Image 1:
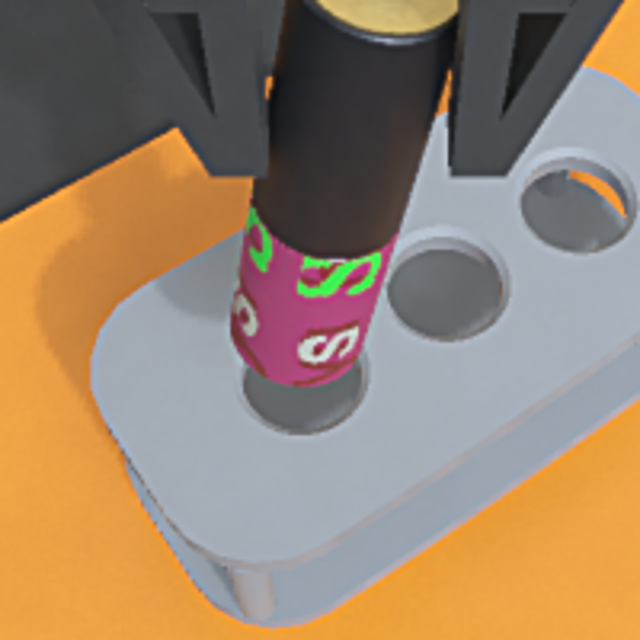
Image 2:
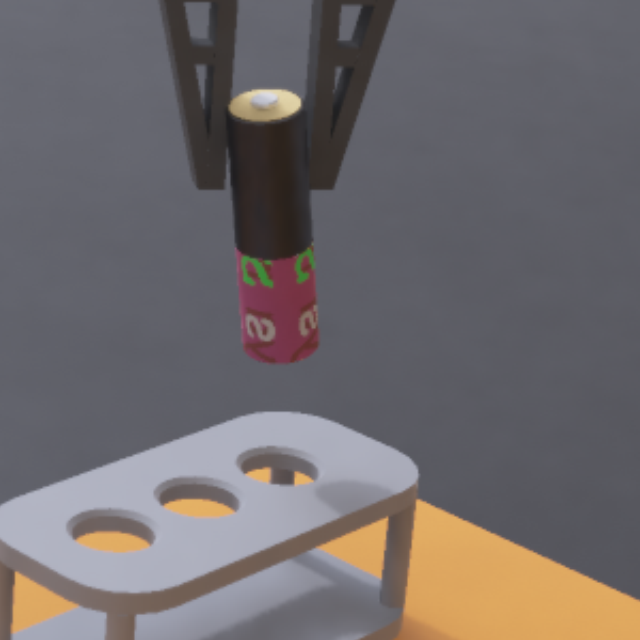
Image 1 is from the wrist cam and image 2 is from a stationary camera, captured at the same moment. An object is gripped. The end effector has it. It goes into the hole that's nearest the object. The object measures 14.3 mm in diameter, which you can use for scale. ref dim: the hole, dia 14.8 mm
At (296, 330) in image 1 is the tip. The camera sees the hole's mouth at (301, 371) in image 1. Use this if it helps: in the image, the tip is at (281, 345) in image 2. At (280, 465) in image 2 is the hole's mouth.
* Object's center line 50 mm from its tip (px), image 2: (265, 104)
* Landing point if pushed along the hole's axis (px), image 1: (304, 412)
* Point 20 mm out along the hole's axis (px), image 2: (289, 367)
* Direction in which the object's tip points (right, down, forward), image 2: [0.08, 0.89, 0.45]
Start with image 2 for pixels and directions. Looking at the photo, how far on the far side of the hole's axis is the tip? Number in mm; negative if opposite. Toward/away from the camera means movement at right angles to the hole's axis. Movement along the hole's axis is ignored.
5.1
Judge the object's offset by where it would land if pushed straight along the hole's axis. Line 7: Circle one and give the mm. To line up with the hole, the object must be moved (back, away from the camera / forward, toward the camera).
Forward, toward the camera, 5.1 mm
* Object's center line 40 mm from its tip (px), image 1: (361, 64)
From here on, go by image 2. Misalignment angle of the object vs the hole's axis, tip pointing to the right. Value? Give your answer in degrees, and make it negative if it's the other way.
7.7
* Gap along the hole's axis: 22.1 mm
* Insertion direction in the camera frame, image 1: [0.00, 0.59, 0.81]
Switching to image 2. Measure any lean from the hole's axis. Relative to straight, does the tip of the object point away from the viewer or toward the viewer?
away
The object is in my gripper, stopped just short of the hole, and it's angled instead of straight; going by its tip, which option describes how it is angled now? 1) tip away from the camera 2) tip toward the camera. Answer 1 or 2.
1
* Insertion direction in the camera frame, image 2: [-0.06, 0.95, 0.32]
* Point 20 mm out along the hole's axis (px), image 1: (293, 294)
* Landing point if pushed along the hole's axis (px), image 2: (271, 452)
